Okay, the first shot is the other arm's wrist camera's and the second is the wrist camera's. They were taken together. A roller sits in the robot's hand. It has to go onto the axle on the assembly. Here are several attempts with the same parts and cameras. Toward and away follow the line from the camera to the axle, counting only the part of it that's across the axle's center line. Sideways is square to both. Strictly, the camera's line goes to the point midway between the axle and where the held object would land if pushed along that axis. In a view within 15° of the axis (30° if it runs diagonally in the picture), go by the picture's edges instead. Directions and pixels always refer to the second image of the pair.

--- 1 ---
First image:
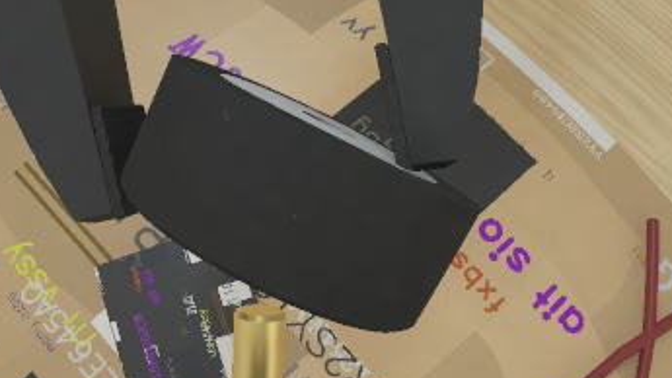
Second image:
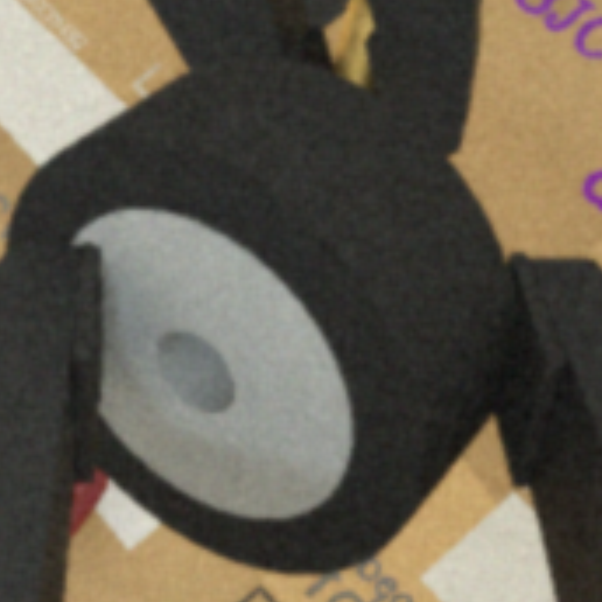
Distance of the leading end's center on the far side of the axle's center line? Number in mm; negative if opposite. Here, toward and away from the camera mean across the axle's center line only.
1.3

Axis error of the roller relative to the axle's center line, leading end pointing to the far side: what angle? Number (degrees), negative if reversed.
-4

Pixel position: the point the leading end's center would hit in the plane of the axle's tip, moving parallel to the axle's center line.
(321, 219)

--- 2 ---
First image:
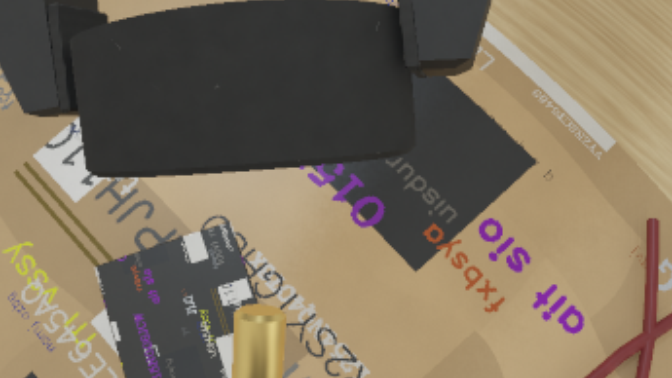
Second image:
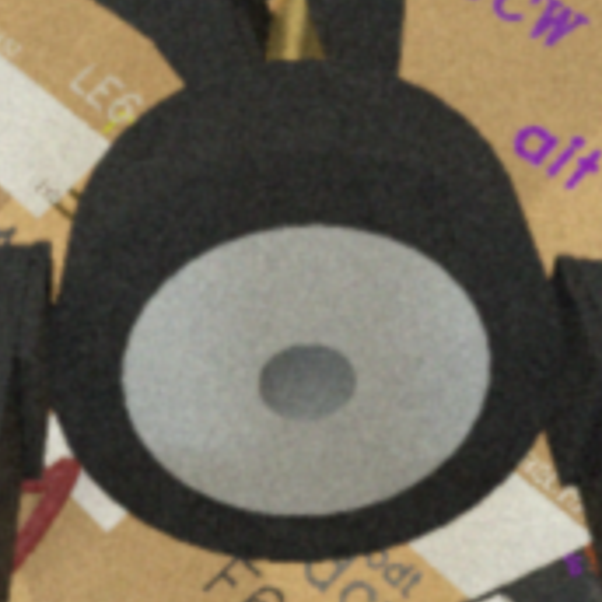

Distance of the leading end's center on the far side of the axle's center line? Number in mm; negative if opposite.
1.9

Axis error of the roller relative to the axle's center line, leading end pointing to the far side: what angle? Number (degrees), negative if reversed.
3

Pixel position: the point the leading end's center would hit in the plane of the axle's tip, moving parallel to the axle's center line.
(308, 156)

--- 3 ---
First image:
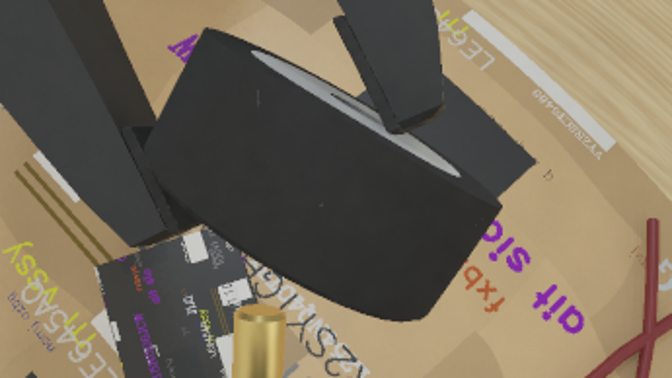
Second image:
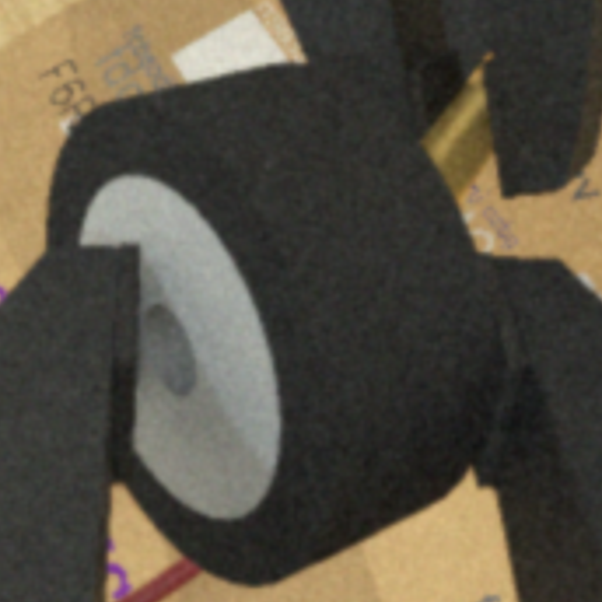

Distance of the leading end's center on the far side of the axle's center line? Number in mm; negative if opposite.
3.4

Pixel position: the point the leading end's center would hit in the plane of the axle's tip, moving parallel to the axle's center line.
(375, 233)

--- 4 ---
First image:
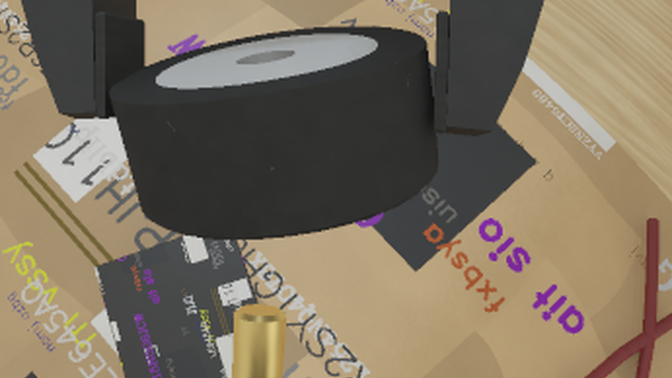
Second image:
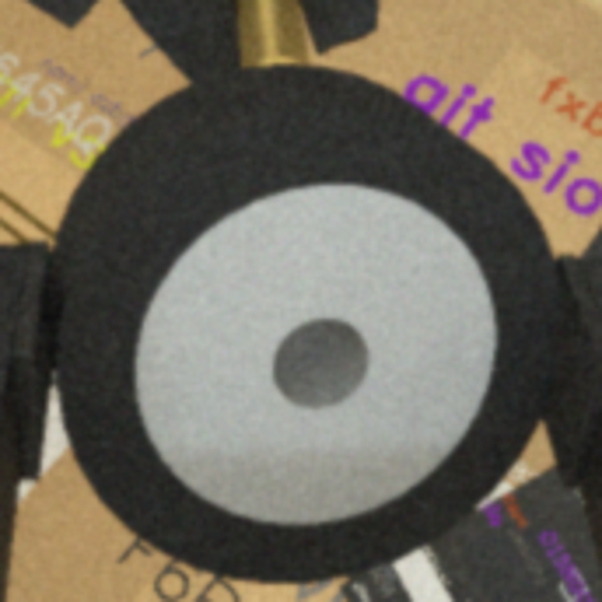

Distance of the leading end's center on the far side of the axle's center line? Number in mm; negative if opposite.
11.0

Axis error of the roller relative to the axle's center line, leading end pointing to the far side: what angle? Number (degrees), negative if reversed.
16

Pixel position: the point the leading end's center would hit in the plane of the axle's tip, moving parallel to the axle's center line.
(266, 186)
